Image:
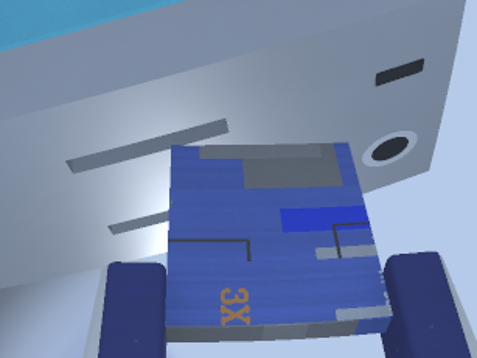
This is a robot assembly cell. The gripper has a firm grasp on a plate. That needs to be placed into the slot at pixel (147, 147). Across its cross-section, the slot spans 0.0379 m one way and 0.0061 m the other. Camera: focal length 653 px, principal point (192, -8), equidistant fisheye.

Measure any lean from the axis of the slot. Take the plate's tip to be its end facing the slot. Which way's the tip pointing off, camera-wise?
Away from the camera.

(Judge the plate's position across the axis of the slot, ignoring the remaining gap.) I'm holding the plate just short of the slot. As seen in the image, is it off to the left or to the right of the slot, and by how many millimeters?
To the right, 23.4 mm

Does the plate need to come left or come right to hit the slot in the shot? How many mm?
Left, 23.4 mm

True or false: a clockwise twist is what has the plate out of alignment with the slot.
True

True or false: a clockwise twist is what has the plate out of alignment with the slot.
True

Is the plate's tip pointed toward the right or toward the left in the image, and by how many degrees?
Toward the right, 10°

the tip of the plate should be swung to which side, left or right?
left

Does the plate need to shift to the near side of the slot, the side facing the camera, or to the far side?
far

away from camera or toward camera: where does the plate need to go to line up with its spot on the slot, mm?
away from camera, 6.6 mm
